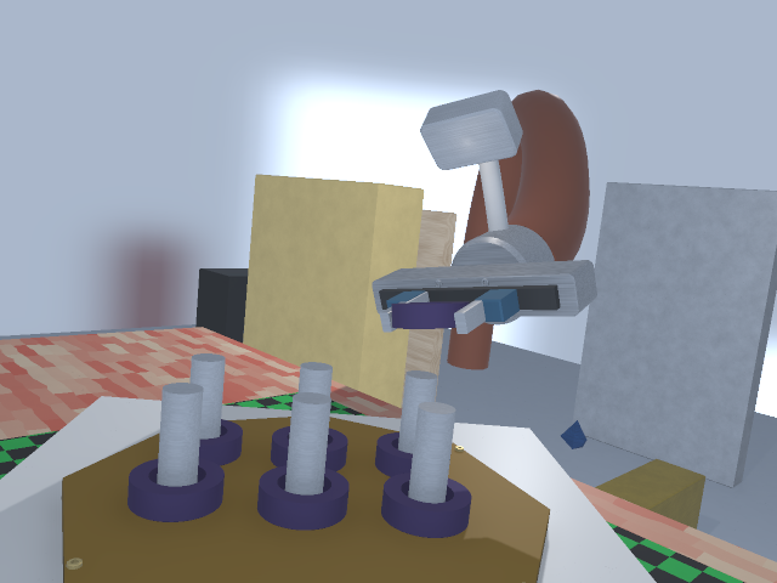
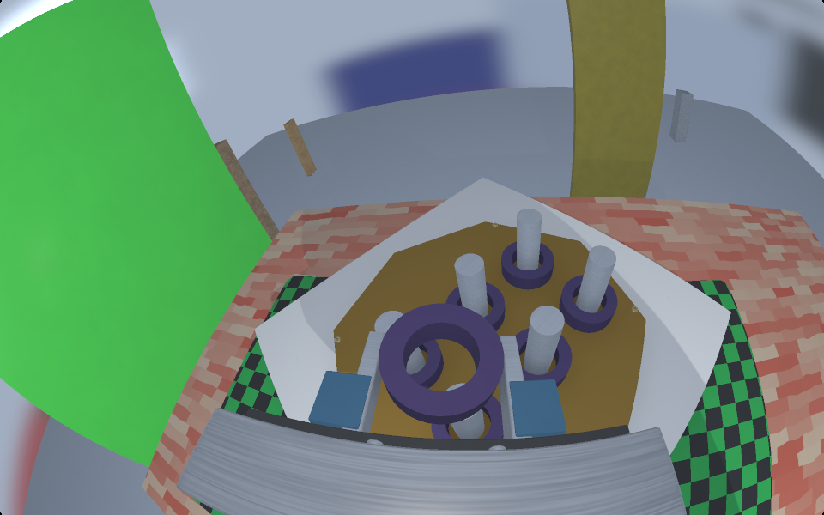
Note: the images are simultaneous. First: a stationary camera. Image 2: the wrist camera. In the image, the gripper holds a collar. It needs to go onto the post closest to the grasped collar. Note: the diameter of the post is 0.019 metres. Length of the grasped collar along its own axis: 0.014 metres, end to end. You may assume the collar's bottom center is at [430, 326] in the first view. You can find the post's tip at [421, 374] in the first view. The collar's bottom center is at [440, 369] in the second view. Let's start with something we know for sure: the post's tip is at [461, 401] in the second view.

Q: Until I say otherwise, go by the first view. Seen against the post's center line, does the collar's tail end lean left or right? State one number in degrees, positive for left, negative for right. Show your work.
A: Bottom at [430, 326]
10 mm back along its center line: [430, 309]
If it were straight, that would be at [432, 309]
The difference has a component of 2.4 px left
At about 1.72 px/mm, that's 2.4 / 1.72 = 1.4 mm
Its tail end leans asin(1.4 / 10) = 8° that way, so its bottom points right
Final answer: 8
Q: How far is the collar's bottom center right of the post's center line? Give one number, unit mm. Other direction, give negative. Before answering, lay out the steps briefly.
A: Bottom at [430, 326], post at [421, 374]
Gap along the axis ≈ 30.9 mm
Pushed straight on, it lands at [425, 377]
Its miss has a component of 3.4 px right
Scale that way ≈ 1.69 px/mm
Offset = 3.4 / 1.69 = 2.0 mm
Final answer: 2.0
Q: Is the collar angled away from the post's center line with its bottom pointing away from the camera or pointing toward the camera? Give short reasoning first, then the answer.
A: If it were straight, the collar would be seen about 80° from end-on
It's seen about 86° from end-on
Its tail end leans 86 - 80 = 6° away from the camera, so its bottom points toward the camera
Final answer: Toward
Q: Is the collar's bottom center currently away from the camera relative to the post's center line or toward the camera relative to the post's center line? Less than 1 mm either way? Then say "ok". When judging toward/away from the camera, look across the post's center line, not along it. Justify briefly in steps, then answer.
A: The first view: bottom at [430, 326], post at [421, 374]
The second view: bottom at [440, 369], post at [461, 401]
Let g be the gap along the axis, d the offset away from the first view's camera, and s the offset to the right in the first view
s ≈ 2.0 mm
In the first view it looks 28.4 mm out along the axis: 0.97 g + 0.25 d = 28.4
In the second view it looks 14.8 mm out along the axis: 0.32 g - 0.92 d - 0.24 s = 14.8
Solving: g = 30.8 mm, d = -5.9 mm
Final answer: Toward
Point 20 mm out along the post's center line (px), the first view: [425, 342]
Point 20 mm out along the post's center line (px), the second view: [456, 387]
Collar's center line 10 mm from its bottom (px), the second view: [441, 359]
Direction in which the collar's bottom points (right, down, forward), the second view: [0.06, 0.69, 0.72]
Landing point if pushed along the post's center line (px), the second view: [450, 394]
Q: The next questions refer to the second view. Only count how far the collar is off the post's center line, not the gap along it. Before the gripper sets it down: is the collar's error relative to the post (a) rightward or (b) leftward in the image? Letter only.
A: b
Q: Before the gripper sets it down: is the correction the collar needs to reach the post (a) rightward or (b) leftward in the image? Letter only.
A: a
